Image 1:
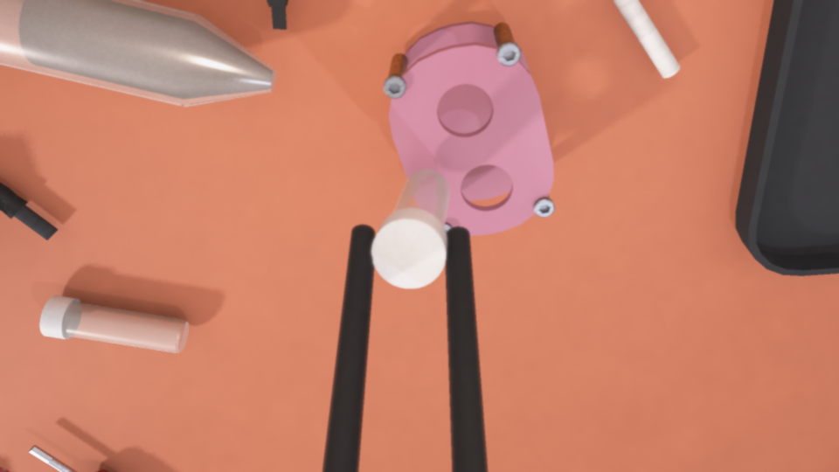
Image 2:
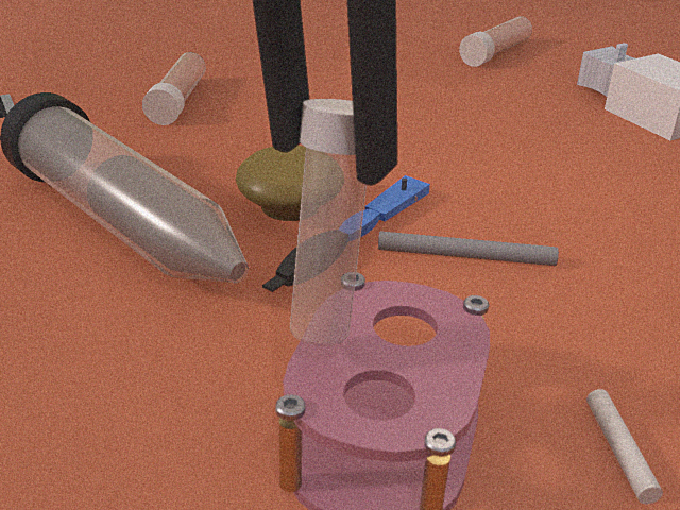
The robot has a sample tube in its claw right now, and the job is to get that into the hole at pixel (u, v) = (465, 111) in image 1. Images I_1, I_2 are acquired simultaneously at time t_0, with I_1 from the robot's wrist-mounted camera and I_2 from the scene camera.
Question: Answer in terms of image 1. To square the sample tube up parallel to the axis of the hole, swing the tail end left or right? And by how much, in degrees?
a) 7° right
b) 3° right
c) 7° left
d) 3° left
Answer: b

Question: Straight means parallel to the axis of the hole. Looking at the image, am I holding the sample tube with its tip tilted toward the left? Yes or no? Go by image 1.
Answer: No

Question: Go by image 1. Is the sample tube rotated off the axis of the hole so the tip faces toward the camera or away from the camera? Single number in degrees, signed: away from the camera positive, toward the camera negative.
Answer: 13

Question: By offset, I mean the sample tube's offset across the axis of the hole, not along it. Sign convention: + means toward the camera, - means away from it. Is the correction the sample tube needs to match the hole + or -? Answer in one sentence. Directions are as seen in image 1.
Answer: The correction is +.

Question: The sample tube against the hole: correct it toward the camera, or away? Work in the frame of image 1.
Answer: toward the camera

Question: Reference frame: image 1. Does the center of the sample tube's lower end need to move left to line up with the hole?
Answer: No

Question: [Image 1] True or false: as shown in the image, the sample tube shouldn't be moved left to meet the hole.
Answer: True
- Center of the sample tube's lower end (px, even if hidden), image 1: (427, 190)
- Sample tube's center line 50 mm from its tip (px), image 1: (409, 252)
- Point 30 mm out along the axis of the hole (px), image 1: (468, 157)
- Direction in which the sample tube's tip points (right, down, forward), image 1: [0.09, -0.33, 0.94]
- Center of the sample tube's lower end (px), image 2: (319, 333)
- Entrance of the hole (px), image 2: (405, 325)
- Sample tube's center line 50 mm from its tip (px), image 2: (342, 113)
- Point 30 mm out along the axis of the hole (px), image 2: (415, 218)
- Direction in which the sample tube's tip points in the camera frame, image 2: [-0.10, 0.93, 0.35]
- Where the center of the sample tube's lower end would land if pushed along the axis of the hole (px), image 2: (318, 356)
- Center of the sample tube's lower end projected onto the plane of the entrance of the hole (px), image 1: (427, 180)
